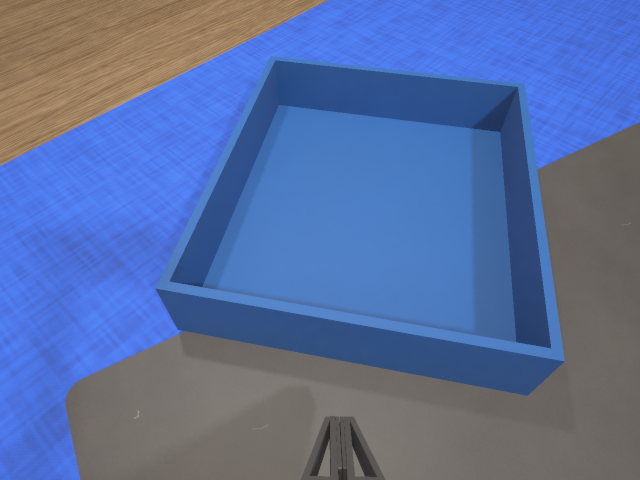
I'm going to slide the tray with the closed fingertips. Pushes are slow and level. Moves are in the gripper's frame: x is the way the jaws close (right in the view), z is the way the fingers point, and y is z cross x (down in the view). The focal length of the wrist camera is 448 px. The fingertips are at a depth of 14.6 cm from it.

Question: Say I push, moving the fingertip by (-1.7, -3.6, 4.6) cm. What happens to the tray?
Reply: It slides, and turns clockwise by about 10° (seen from above).

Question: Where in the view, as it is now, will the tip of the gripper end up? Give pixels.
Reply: (294, 274)

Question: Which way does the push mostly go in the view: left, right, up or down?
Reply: up

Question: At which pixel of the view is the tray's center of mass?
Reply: (371, 200)

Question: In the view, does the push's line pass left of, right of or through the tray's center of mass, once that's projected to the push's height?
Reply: Left of it

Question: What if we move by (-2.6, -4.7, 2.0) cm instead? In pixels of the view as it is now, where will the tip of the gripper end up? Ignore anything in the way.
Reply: (263, 269)

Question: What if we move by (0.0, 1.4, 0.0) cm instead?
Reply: (338, 461)

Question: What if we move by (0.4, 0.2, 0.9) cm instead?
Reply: (349, 413)

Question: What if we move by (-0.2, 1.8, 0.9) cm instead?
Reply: (332, 452)

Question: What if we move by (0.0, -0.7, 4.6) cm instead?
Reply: (335, 340)

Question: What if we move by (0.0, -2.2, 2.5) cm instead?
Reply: (337, 329)

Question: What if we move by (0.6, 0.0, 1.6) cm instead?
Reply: (355, 397)
